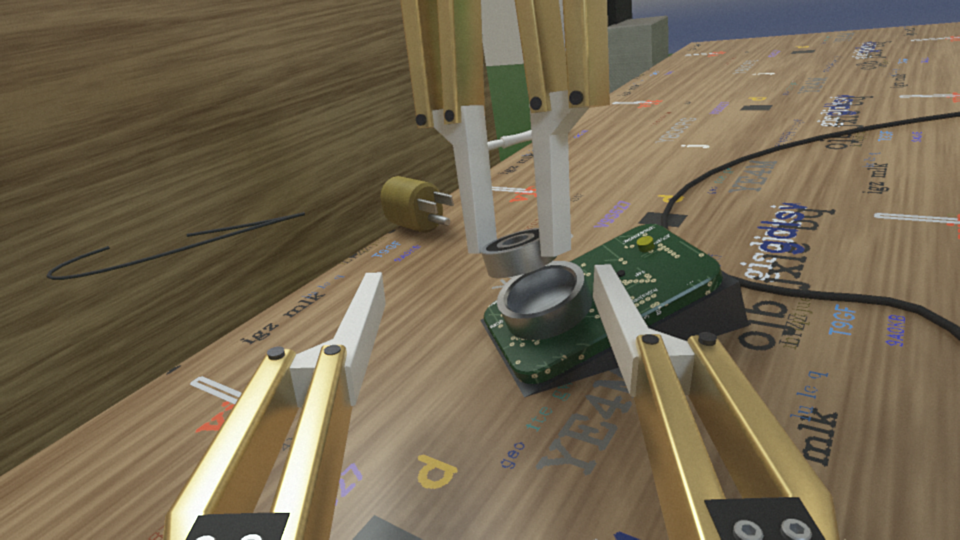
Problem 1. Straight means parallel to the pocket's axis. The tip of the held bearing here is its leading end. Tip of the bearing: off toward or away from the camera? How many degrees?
Toward, 14.4°
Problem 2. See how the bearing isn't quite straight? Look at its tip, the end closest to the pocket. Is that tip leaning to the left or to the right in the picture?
Left
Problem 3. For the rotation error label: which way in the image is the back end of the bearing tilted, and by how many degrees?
Right, 6.2°
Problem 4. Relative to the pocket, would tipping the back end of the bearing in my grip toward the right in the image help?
No
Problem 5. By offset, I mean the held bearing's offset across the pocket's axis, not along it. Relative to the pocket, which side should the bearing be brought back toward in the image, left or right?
Right
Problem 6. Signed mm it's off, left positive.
2.4 mm
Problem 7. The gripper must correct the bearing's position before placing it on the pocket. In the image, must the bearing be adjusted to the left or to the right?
To the right
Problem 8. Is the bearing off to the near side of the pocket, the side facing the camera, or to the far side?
far
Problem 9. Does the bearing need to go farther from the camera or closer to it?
Closer to the camera, by 1.4 mm.
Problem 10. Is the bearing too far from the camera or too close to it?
Too far from the camera, by 1.4 mm.
